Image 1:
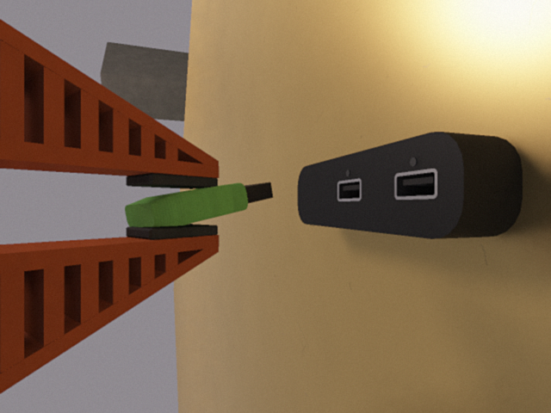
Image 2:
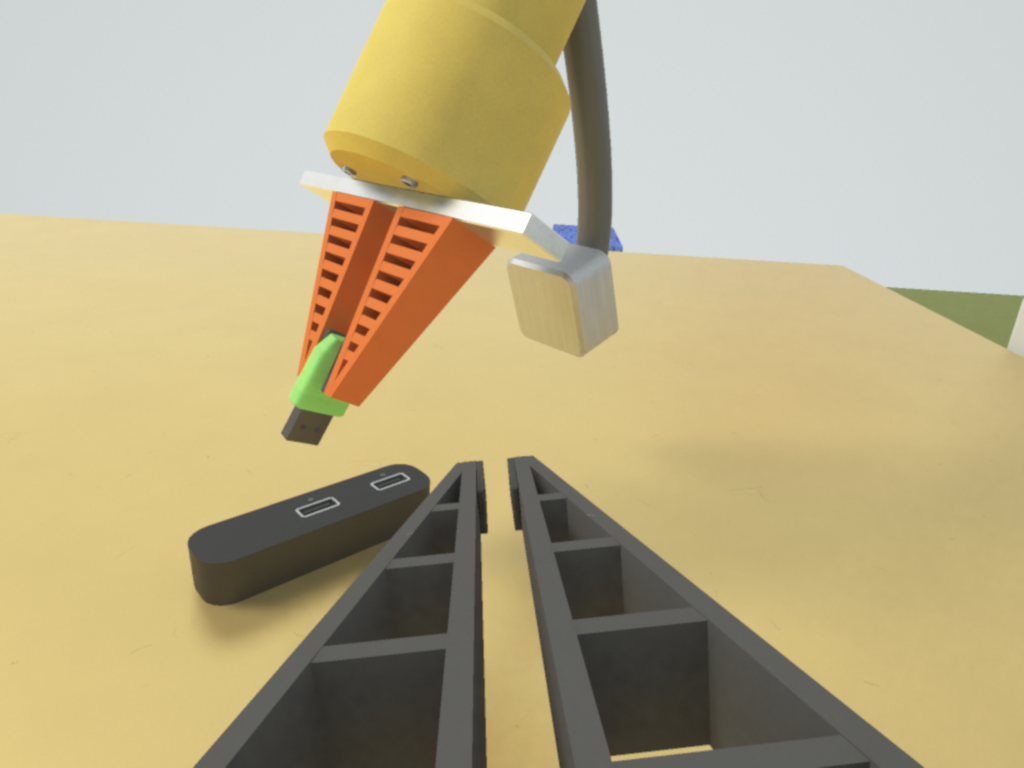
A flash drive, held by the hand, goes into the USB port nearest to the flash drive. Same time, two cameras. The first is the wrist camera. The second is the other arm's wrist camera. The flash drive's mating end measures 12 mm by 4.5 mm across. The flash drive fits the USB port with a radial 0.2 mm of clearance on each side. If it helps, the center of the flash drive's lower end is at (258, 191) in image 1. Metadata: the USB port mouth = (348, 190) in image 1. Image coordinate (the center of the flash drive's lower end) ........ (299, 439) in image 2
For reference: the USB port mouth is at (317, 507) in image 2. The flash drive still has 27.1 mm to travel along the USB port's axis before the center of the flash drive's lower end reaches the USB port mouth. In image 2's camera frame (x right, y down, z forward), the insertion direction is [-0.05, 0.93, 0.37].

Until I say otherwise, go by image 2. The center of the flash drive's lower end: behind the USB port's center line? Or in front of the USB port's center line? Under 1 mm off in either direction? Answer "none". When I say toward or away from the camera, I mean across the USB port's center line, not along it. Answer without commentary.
in front
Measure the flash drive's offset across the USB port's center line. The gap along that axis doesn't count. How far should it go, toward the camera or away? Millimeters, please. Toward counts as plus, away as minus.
-2.4 mm
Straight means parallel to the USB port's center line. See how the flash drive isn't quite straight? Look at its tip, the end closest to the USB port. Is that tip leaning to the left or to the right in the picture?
Left
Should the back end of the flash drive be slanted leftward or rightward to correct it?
It should be slanted leftward.
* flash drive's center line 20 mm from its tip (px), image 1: (200, 203)
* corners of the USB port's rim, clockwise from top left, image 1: (338, 183), (360, 181), (360, 198), (338, 199)
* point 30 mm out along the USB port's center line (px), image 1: (252, 189)
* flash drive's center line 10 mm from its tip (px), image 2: (313, 413)
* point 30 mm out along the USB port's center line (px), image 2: (312, 427)
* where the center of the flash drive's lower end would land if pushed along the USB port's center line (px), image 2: (304, 512)
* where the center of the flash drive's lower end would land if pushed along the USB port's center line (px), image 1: (340, 192)
